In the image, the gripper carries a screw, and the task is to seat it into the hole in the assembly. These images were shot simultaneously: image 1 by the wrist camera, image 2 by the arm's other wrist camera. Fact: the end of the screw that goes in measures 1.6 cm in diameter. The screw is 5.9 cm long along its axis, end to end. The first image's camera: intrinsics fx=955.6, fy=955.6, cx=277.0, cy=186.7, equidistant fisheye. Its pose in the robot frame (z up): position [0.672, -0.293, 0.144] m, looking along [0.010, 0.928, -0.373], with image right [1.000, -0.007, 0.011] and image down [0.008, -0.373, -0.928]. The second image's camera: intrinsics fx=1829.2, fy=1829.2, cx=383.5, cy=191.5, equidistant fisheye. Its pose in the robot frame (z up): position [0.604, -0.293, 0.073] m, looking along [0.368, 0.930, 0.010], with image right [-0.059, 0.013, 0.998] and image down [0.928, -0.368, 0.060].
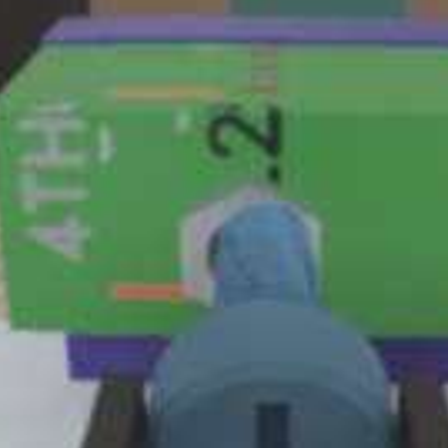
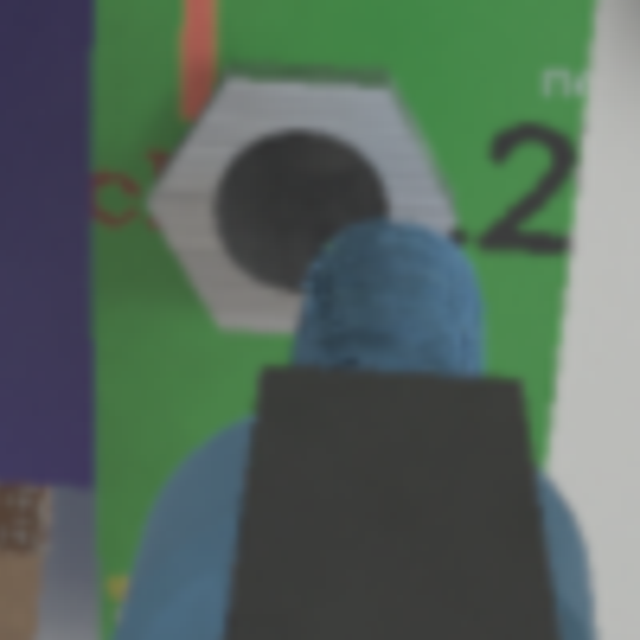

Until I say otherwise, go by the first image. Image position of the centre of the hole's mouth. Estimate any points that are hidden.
(250, 257)

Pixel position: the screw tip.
(265, 241)

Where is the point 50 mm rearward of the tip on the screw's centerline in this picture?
(270, 424)

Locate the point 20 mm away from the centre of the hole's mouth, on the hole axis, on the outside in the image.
(248, 310)

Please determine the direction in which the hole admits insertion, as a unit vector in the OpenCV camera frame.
[-0.01, -0.37, 0.93]

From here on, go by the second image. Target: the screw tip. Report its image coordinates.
(392, 296)

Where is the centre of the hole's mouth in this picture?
(301, 212)

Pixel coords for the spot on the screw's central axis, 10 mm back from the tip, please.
(387, 348)

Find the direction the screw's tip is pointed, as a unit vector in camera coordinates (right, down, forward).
[0.05, -0.38, 0.92]

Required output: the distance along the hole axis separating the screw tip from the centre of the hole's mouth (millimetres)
12 mm

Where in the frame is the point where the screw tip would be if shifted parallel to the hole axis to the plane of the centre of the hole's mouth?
(394, 244)

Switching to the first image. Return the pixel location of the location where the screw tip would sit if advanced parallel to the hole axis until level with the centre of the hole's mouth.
(265, 213)

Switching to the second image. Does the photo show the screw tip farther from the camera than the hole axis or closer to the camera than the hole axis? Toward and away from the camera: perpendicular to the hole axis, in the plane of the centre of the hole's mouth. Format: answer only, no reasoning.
farther

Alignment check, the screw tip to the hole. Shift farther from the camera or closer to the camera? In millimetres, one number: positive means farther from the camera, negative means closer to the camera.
-2

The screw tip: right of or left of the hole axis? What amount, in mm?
right, 9 mm

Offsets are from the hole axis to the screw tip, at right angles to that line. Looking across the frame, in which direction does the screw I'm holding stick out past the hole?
To the right.

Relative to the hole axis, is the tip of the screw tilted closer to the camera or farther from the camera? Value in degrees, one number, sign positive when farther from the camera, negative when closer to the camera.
-1

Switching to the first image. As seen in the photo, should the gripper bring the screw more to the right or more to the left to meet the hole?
It should bring it more to the left.
